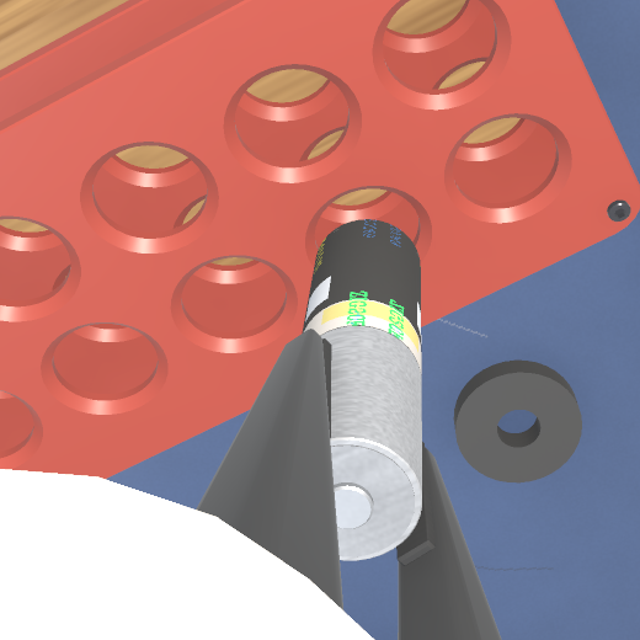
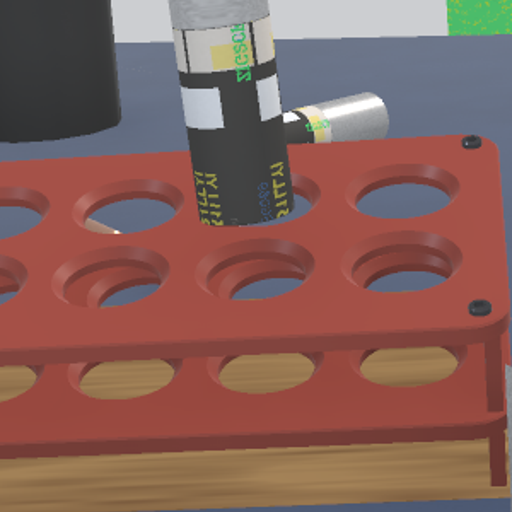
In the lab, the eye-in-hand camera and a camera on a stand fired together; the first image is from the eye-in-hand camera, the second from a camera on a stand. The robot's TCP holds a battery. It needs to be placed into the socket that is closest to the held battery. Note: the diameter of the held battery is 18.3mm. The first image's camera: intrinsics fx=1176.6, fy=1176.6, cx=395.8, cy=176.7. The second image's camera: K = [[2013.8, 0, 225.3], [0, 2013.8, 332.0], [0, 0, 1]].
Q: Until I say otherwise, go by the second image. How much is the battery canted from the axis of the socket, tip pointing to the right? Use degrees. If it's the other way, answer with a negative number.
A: 1
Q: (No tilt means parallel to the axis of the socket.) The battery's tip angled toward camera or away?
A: toward
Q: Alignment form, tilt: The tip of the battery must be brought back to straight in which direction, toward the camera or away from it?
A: The tip must be brought back 15° away from the camera.
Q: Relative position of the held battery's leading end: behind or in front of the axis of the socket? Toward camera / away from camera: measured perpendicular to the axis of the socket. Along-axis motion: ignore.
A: Behind
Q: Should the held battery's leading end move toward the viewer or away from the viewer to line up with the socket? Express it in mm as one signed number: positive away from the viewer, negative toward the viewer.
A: -2.5
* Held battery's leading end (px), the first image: (368, 266)
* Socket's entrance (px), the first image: (369, 238)
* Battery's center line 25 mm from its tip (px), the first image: (361, 338)
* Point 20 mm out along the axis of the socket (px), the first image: (384, 309)
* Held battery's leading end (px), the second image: (247, 214)
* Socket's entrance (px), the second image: (254, 268)
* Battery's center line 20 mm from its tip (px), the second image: (233, 111)
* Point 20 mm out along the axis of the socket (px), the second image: (244, 176)
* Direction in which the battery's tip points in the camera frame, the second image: [0.14, 0.95, 0.29]
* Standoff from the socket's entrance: 10.5 mm
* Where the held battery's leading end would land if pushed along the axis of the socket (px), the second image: (253, 262)
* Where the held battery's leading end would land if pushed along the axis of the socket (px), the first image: (360, 230)
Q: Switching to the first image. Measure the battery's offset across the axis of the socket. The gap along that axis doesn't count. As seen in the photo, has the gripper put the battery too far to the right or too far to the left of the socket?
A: It has put it too far to the left.
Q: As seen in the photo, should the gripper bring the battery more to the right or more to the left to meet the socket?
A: It should bring it more to the right.
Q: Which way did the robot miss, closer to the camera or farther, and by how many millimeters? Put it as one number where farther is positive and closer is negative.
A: -2.2 mm
